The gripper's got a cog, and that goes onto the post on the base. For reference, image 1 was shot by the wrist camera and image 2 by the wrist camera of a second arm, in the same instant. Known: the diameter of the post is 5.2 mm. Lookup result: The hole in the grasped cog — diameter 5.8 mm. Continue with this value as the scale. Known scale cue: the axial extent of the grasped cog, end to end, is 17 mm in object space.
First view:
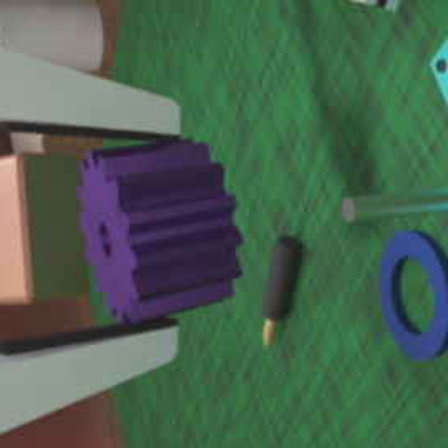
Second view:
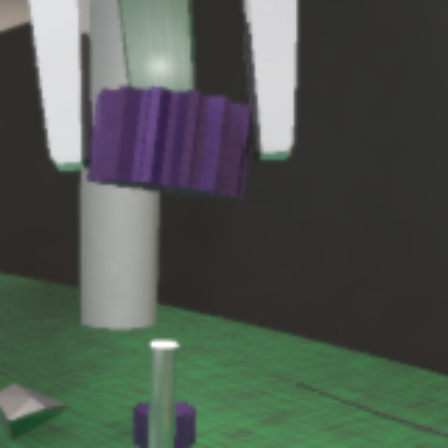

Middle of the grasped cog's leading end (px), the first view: [205, 220]
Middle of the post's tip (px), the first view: [348, 209]
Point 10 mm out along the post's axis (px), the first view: [303, 214]
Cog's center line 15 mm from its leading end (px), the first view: [119, 237]
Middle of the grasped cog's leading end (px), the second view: [164, 189]
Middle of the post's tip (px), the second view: [164, 344]
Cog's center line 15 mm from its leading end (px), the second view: [174, 112]
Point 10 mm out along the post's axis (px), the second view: [165, 293]
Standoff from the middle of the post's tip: 29.9 mm
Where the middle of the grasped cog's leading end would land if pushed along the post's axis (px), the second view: [160, 341]
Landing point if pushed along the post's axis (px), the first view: [354, 206]
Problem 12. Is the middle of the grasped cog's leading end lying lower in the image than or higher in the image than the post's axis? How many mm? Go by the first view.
Higher, 0.6 mm
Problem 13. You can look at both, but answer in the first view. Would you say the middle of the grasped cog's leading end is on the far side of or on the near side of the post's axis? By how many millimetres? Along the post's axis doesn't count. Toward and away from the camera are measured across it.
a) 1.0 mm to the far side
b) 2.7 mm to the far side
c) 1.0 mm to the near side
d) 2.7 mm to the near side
d
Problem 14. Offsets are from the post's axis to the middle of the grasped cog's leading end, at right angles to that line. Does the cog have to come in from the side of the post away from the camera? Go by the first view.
No
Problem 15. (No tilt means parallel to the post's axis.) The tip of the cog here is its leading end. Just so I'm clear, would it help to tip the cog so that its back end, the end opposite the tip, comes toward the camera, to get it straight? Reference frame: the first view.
No
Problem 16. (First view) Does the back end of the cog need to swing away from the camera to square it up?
Yes
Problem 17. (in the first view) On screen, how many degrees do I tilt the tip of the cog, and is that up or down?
5°, down
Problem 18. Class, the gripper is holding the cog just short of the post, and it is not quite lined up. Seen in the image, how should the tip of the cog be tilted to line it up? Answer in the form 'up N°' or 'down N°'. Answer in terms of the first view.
down 5°
